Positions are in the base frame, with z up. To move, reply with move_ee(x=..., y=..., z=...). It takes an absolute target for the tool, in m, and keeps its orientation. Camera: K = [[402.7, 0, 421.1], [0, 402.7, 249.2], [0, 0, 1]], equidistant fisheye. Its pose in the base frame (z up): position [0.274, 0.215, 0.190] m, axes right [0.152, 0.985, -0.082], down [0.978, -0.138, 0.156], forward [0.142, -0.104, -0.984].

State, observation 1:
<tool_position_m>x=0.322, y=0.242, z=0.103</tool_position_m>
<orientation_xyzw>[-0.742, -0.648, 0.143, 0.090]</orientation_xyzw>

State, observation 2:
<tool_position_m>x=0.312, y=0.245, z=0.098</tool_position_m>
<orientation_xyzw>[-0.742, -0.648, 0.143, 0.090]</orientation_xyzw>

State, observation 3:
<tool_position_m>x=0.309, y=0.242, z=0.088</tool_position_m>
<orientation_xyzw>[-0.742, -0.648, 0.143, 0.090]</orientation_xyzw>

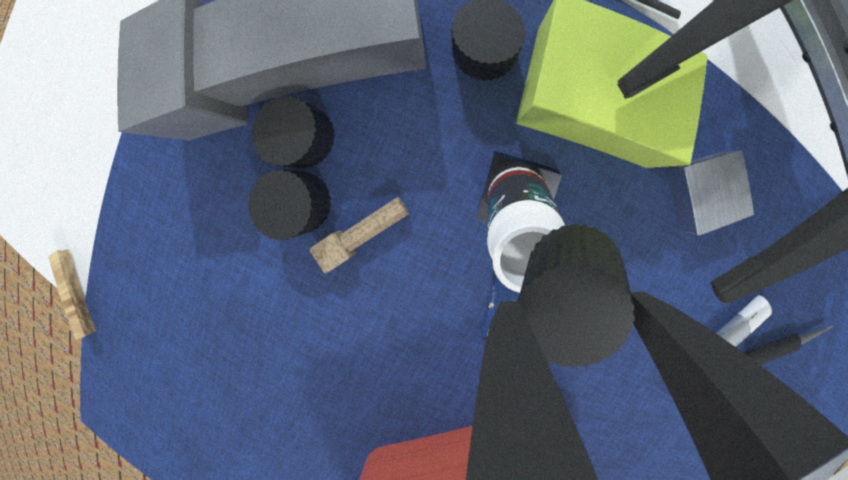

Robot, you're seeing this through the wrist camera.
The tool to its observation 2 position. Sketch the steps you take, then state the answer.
Now at x=0.309, y=0.242, z=0.088
Move by x=0.003, y=0.003, z=0.010
x: 0.309 + 0.003 = 0.312
y: 0.242 + 0.003 = 0.245
z: 0.088 + 0.010 = 0.098
Answer: move_ee(x=0.312, y=0.245, z=0.098)
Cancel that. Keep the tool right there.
move_ee(x=0.309, y=0.242, z=0.088)
